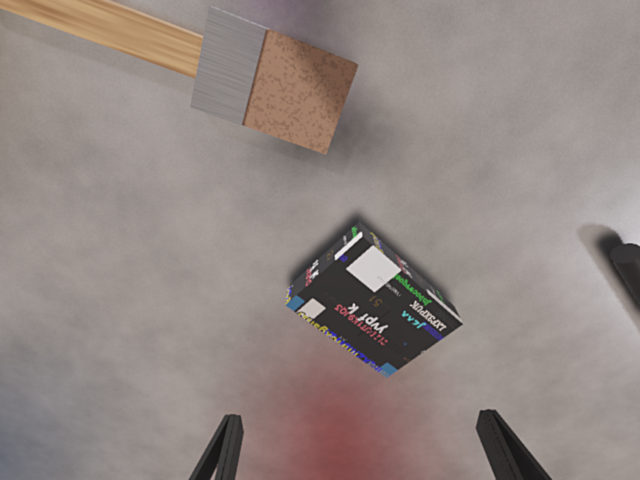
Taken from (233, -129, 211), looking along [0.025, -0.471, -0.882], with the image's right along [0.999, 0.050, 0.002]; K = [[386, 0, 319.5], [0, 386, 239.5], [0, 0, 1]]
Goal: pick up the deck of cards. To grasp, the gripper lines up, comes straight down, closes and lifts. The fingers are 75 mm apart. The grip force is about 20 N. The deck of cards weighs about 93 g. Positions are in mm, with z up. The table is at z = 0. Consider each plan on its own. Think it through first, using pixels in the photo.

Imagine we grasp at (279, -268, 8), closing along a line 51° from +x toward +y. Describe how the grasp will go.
Open fingertips: (340, 320) and (425, 247)
Their height above the table: 8 mm
Way in: a finger hits the deck of cards at (344, 334).
Answer: A finger hits the deck of cards on the way in.

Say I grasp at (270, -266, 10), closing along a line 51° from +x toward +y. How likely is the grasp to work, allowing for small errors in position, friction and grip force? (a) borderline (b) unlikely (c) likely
Open fingertips: (327, 318) and (411, 244)
Their height above the table: 10 mm
Way in: a finger hits the deck of cards at (331, 331).
Answer: b

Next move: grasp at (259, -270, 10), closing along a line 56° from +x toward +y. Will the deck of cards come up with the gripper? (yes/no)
Open fingertips: (314, 325) and (389, 246)
Their height above the table: 10 mm
Way in: clear.
The fingers overlap it by 8 mm from their tips.
Width at the pads: 67 mm
Once gripped, the pads press on it about 5° from head-on.
Weight: about 93 g
Center of mass: (373, 305), 22 mm horizontally from the middle of where it's gripped
The pads can hold that.
Answer: yes

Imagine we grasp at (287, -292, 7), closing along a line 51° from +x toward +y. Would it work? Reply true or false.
Open fingertips: (348, 345) and (430, 279)
Their height above the table: 7 mm
Way in: clear.
The fingers overlap it by 11 mm from their tips.
Width at the pads: 65 mm
Once gripped, the pads press on it head-on.
Weight: about 93 g
Center of mass: (373, 305), 13 mm horizontally from the middle of where it's gripped
The pads can hold that.
Answer: true

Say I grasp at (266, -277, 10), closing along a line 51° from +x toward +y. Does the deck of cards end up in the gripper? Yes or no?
Open fingertips: (321, 331) and (403, 260)
Their height above the table: 10 mm
Way in: clear.
The fingers overlap it by 9 mm from their tips.
Width at the pads: 65 mm
Once gripped, the pads press on it head-on.
Weight: about 93 g
Center of mass: (373, 305), 11 mm horizontally from the middle of where it's gripped
The pads can hold that.
Answer: Yes
